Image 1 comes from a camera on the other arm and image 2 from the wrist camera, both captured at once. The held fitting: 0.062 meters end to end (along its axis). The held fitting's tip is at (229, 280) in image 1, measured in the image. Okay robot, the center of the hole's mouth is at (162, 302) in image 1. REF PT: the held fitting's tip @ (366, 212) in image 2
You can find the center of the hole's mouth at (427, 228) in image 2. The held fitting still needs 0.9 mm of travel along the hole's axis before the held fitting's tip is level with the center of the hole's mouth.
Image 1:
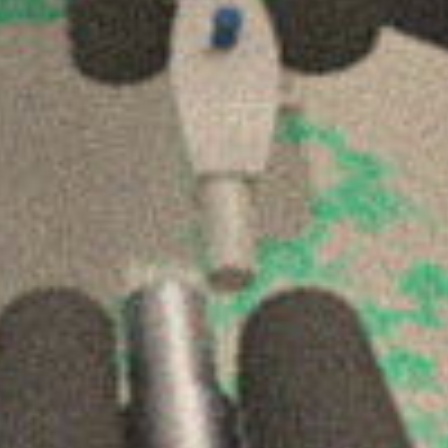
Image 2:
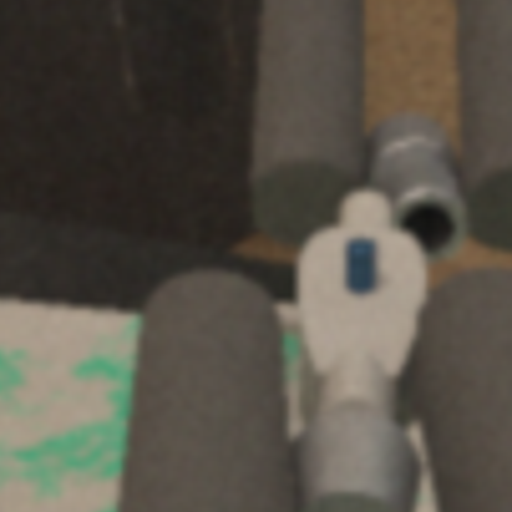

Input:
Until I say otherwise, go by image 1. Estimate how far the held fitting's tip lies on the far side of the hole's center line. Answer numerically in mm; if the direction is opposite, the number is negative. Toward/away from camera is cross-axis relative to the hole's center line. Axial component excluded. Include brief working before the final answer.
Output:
Image 1: leading end at (229, 280), hole at (162, 302)
Image 2: leading end at (366, 212), hole at (427, 228)
Let g be the gap along the axis, d the offset away from image 1's camera, and s the offset to the right in image 1
s ≈ 7.8 mm
In image 1 it looks 1.6 mm out along the axis: 0.87 g - 0.49 d + 0.01 s = 1.6
In image 2 it looks -3.8 mm out along the axis: 0.41 g + 0.82 d - 0.39 s = -3.8
Solving: g = 1.0 mm, d = -1.4 mm
Final answer: -1.4
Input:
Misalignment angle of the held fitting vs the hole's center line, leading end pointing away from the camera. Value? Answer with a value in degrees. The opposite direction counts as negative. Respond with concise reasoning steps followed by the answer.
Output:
Leading end at (229, 280)
30 mm back along its center line: (220, 79)
If it were straight, that would be at (196, 72)
The difference has a component of 8.7 px away from the camera
At about 5.03 px/mm, that's 8.7 / 5.03 = 1.7 mm
Its rear end leans asin(1.7 / 30) = 3° that way, so its leading end points towards the camera
Final answer: -3
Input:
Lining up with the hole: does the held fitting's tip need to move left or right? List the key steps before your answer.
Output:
Leading end at (229, 280), hole at (162, 302)
Gap along the axis ≈ 0.9 mm
Pushed straight in, it lands at (230, 287)
Its miss has a component of 69.9 px right
Scale that way ≈ 9.01 px/mm
Offset = 69.9 / 9.01 = 7.8 mm
Final answer: left
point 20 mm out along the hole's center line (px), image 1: (144, 158)
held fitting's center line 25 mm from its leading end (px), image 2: (361, 315)
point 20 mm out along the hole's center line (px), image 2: (449, 302)
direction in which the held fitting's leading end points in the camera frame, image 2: [0.07, -0.38, 0.92]
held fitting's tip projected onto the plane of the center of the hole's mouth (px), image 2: (365, 209)
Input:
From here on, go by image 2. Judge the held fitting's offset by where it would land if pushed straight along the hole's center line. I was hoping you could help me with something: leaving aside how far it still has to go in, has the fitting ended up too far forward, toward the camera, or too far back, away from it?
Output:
forward
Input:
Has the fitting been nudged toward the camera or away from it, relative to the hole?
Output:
Toward it
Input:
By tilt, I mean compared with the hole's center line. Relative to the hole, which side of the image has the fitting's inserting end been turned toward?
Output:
Right
